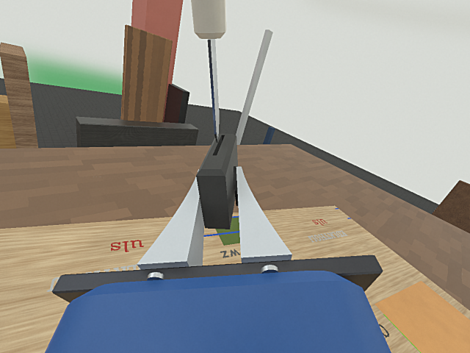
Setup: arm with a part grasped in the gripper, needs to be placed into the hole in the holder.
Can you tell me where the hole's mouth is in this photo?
(219, 144)
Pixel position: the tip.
(217, 136)
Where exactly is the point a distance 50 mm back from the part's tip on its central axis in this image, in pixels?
(210, 24)
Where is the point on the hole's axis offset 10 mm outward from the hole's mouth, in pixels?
(217, 125)
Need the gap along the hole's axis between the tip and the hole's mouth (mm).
1 mm
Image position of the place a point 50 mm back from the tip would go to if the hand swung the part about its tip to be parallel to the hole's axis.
(207, 24)
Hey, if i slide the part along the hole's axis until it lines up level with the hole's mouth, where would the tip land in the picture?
(217, 139)
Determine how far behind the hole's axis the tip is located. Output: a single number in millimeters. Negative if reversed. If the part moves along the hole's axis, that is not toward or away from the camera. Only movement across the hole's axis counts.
7
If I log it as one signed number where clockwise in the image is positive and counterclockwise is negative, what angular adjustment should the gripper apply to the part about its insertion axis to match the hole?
6.5°
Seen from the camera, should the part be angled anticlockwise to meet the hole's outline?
No
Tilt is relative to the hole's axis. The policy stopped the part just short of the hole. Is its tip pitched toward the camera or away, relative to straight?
Its tip is pitched away from the camera.
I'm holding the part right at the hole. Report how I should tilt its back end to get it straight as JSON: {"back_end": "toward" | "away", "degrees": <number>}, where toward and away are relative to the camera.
{"back_end": "away", "degrees": 6.1}
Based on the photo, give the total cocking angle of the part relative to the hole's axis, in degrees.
6.4 deg
